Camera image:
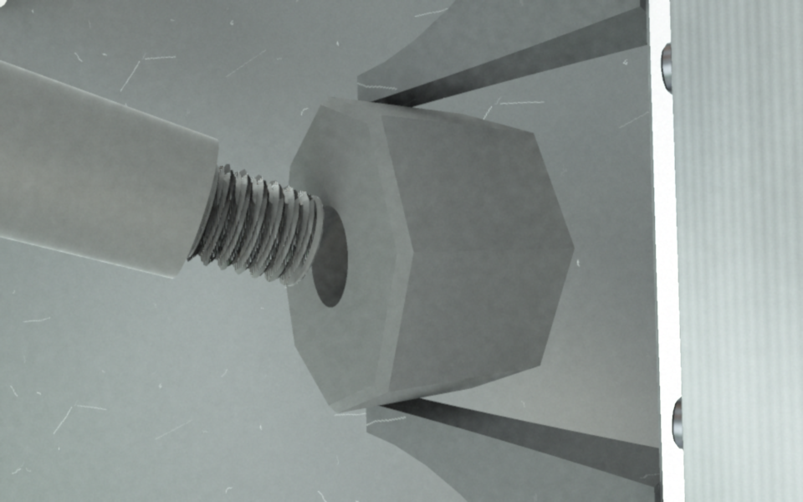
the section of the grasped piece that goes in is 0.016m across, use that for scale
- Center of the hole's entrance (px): [327, 256]
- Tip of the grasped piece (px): [304, 241]
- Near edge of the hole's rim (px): [348, 257]
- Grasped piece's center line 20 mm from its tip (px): [179, 203]
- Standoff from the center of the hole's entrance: 4 mm
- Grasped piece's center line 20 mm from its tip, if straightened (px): [173, 243]
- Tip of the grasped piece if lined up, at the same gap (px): [305, 257]

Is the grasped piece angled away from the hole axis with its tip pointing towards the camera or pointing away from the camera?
Away

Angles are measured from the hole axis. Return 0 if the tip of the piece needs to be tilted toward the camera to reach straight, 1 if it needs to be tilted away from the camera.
0

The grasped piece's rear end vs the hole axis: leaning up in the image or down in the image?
Up
